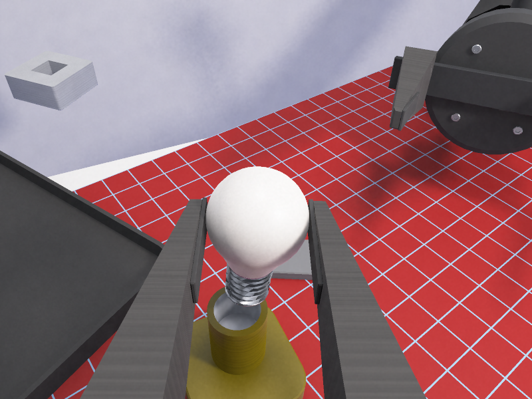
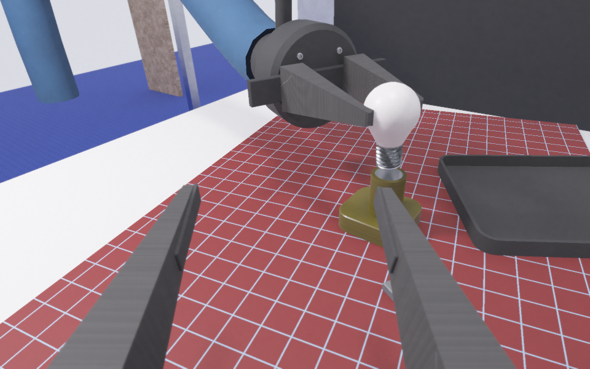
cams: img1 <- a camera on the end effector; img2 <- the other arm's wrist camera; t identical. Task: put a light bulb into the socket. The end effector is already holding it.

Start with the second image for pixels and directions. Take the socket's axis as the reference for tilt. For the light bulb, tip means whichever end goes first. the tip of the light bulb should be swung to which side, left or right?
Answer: left
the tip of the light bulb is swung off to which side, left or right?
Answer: right
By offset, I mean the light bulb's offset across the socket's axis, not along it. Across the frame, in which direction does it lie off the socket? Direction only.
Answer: left
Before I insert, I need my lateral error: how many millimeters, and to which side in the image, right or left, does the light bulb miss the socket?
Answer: 0.9 mm, left
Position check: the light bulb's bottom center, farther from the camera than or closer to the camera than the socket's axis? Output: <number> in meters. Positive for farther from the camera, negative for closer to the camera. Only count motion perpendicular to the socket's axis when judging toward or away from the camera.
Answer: -0.0042
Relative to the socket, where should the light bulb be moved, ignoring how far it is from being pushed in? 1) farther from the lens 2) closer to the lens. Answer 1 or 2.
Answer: 1
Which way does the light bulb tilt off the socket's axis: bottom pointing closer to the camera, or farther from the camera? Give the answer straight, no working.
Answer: farther
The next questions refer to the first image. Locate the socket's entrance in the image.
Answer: [237, 309]
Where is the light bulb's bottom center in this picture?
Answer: [246, 289]
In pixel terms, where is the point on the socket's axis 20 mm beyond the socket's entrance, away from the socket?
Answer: [236, 277]
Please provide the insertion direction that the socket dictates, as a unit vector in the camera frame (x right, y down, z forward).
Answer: [-0.03, 0.73, 0.68]
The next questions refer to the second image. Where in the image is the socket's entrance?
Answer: [388, 173]
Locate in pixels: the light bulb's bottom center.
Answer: [388, 163]
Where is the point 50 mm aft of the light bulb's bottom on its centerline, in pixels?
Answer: [392, 90]
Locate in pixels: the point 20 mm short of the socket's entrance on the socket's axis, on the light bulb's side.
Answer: [391, 146]
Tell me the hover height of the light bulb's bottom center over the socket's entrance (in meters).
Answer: 0.0096 m
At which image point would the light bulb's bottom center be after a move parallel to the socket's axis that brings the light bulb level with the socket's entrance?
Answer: [387, 176]
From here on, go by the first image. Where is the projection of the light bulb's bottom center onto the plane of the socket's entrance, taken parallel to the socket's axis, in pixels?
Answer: [246, 303]
